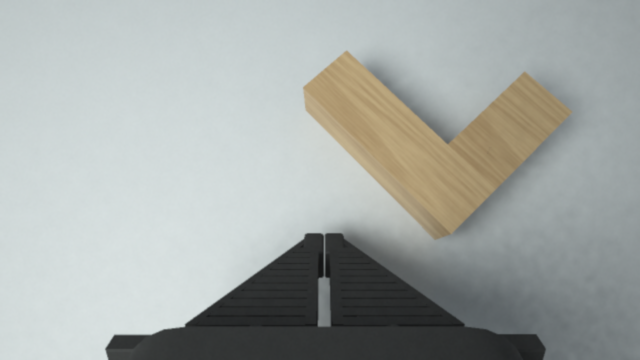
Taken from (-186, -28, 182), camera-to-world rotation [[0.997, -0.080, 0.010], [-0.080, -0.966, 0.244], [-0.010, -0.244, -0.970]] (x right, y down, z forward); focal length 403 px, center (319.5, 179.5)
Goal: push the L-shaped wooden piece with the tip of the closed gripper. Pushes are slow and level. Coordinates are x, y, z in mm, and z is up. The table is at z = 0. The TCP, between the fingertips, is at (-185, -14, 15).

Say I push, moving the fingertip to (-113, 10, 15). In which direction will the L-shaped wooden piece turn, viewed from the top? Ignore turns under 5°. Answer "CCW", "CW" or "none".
CCW

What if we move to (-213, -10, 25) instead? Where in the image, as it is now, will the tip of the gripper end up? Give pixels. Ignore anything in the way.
(251, 238)

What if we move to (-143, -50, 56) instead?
(478, 347)
